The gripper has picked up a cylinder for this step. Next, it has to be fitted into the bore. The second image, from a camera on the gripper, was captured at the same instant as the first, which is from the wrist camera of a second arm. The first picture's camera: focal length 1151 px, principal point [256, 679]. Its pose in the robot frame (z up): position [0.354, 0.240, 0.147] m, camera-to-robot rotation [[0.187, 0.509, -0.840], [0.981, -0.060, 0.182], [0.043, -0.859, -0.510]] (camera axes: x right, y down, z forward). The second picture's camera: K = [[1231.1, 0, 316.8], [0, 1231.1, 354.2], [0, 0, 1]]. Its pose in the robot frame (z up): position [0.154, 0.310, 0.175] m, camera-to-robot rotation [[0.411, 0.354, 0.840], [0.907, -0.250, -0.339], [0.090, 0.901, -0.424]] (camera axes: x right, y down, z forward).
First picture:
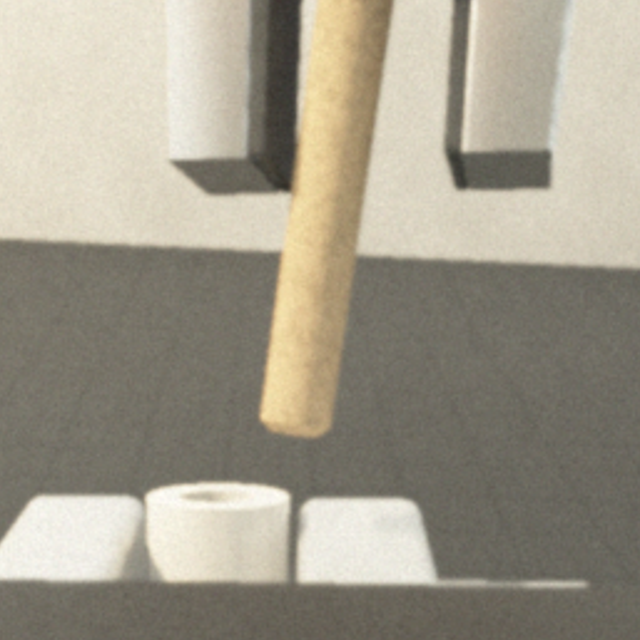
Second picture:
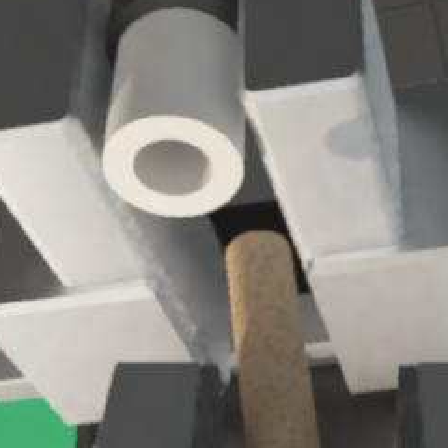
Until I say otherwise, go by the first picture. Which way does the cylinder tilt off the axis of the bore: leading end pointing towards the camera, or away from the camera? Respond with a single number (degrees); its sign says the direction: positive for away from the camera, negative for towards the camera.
-1

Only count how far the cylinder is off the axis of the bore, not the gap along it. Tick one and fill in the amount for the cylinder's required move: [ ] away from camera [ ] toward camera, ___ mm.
Away from camera, 6.0 mm

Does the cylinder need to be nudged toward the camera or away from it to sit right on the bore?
Away from it

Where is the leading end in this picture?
[294, 432]

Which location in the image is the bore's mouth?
[218, 496]

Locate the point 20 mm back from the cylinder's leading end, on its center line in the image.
[326, 205]

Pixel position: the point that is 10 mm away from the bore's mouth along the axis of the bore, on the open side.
[217, 394]

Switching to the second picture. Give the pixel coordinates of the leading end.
[257, 247]

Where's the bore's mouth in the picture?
[172, 168]

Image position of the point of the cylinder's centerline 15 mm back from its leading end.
[272, 362]

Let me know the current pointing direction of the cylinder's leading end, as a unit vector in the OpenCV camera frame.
[-0.12, -0.77, 0.63]

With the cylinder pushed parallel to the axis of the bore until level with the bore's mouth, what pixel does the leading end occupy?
[259, 196]

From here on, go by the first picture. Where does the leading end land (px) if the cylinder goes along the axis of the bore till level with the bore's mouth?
[293, 506]
